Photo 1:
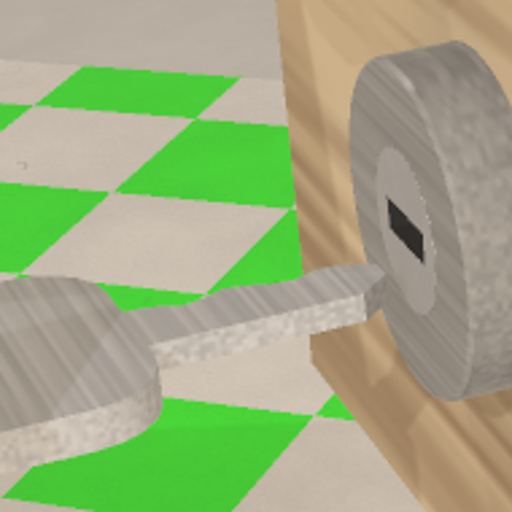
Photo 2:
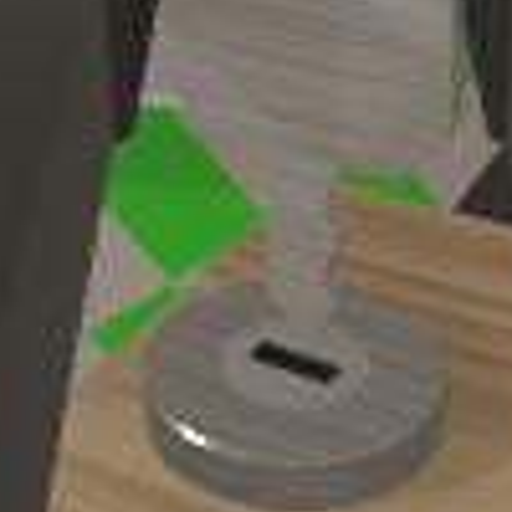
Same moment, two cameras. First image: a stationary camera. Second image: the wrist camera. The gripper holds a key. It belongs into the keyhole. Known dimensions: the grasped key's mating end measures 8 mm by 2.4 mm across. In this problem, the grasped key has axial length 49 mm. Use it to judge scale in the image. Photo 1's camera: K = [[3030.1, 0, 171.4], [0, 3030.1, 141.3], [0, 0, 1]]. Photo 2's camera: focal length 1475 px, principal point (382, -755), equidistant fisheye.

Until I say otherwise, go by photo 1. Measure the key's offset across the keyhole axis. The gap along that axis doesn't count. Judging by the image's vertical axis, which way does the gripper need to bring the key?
Up
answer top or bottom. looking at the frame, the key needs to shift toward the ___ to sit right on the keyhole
top
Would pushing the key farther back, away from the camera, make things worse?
Yes
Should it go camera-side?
Yes.
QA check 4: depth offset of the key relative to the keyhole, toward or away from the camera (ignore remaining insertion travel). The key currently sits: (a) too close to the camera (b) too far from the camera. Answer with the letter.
b
